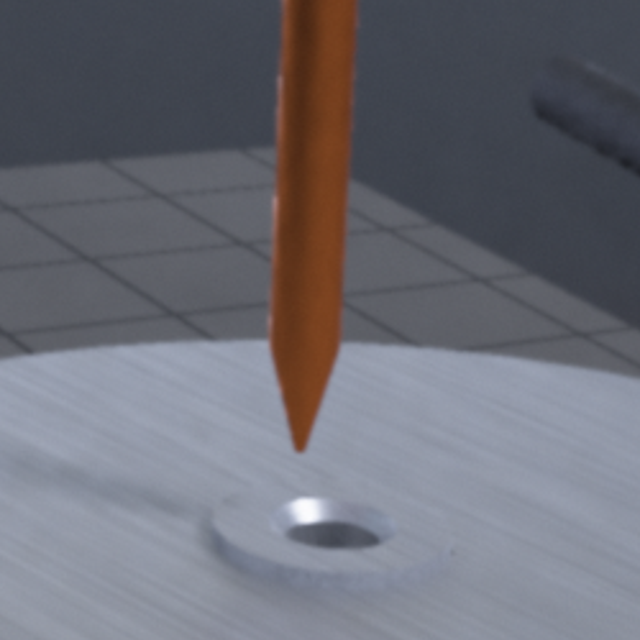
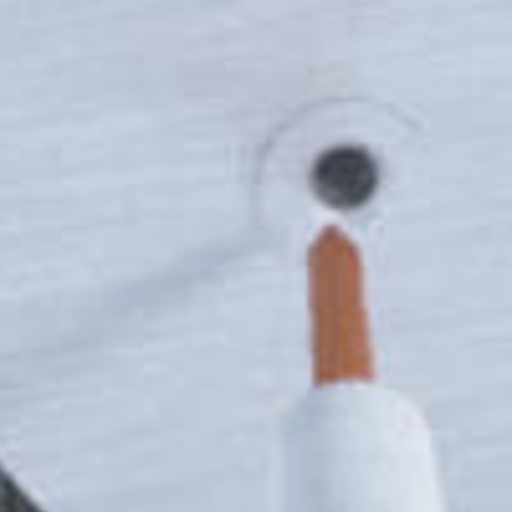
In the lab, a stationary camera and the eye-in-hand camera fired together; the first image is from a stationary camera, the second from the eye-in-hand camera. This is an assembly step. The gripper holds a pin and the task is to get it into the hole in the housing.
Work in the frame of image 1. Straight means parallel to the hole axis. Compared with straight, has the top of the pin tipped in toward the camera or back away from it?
It has tipped 6.9 degrees back away from the camera.
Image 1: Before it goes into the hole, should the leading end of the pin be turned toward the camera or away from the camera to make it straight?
away
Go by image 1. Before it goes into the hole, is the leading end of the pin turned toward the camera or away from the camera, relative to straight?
toward
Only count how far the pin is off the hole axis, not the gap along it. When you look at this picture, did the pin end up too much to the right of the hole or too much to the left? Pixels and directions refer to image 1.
left
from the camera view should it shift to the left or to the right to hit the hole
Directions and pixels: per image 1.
to the right
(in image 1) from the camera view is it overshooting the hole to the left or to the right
to the left
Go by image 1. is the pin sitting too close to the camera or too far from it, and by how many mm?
too far from the camera, 0.7 mm
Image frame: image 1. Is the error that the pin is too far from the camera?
Yes
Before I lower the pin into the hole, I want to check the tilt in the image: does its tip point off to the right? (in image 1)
Yes
